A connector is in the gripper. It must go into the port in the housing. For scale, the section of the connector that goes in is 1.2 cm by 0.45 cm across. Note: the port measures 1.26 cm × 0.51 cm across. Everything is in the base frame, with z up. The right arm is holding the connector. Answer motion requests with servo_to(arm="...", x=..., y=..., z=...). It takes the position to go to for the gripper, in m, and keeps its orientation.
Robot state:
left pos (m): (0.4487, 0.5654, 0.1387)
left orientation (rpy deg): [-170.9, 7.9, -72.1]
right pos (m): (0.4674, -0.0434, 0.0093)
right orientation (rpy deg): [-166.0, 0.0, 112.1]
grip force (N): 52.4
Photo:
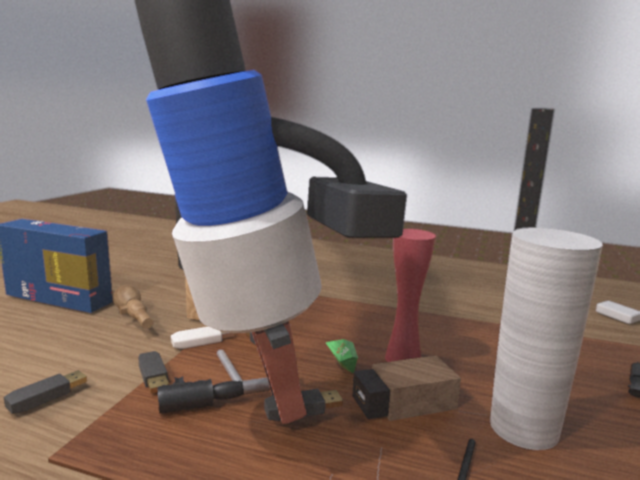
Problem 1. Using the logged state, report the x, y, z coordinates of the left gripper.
(0.4487, 0.5654, 0.1387)
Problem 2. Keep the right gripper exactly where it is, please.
servo_to(arm="right", x=0.4674, y=-0.0434, z=0.0093)
